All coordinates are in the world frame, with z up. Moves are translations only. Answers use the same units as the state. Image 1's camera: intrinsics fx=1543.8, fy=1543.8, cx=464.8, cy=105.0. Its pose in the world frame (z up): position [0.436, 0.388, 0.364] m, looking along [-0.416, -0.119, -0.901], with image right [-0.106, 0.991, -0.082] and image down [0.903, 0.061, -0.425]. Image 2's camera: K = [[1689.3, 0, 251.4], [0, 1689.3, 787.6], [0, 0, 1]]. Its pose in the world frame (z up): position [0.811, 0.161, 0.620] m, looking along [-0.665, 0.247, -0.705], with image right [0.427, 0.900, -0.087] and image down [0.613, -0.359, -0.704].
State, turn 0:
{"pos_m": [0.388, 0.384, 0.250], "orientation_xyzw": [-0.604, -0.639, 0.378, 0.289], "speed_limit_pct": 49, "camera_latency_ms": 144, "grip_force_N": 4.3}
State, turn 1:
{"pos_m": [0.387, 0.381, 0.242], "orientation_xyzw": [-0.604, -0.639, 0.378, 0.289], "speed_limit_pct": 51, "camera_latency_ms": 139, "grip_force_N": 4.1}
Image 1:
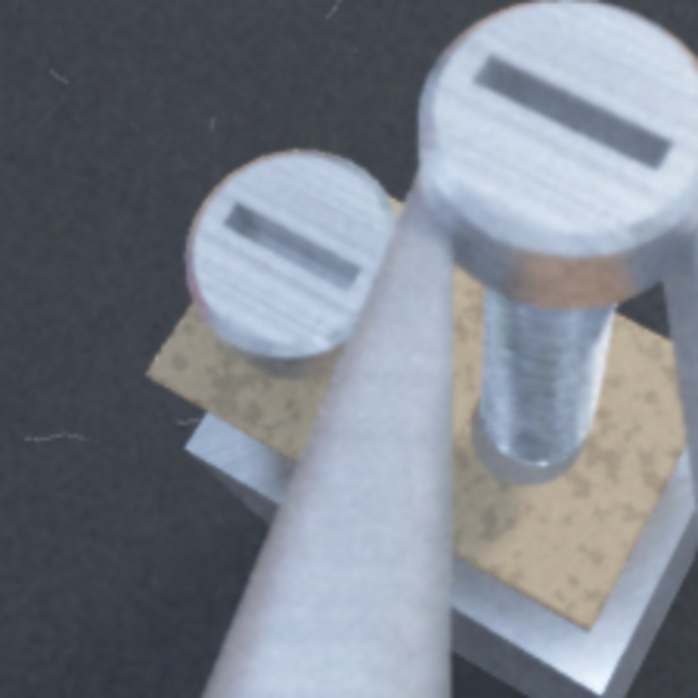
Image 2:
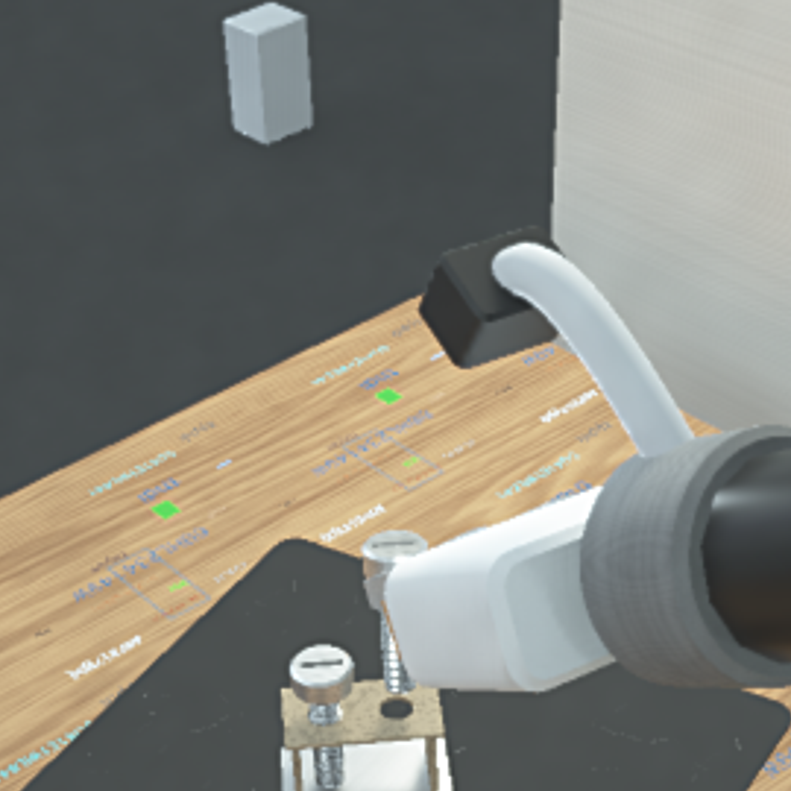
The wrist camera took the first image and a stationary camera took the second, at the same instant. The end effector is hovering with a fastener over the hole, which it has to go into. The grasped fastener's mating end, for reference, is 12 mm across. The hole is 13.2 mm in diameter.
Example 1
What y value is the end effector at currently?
0.381
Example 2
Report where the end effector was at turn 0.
[0.388, 0.384, 0.250]
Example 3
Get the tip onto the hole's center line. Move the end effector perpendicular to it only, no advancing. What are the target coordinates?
[0.386, 0.380, 0.242]
